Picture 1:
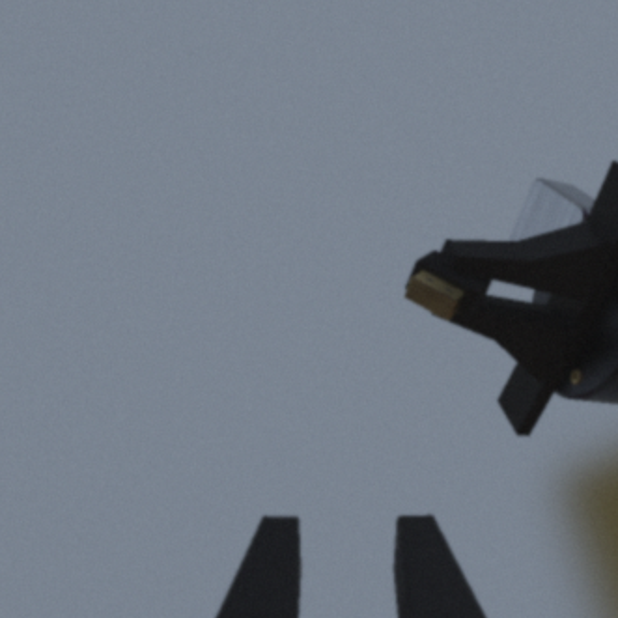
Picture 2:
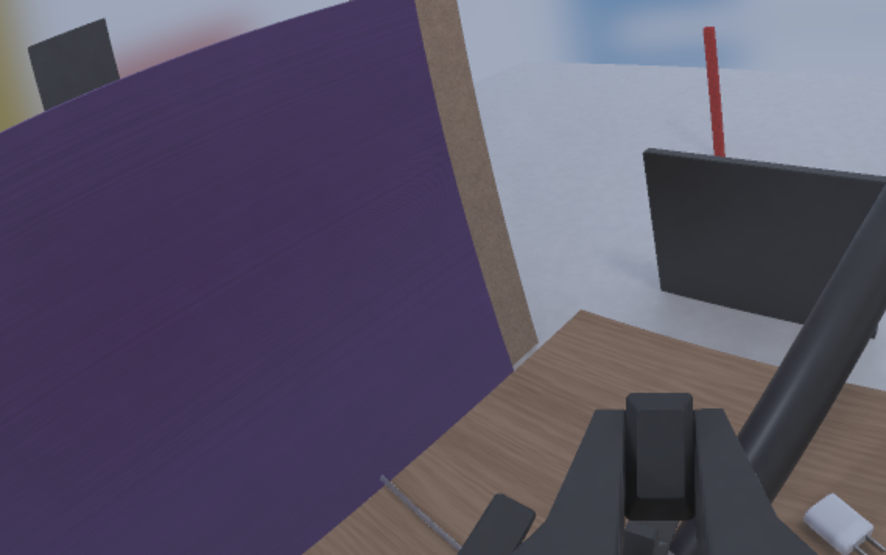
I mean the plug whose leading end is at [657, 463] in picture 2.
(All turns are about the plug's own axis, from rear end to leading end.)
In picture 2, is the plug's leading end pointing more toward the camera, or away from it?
Away
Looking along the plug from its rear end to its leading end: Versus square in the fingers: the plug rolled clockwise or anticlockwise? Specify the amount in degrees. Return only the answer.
0°
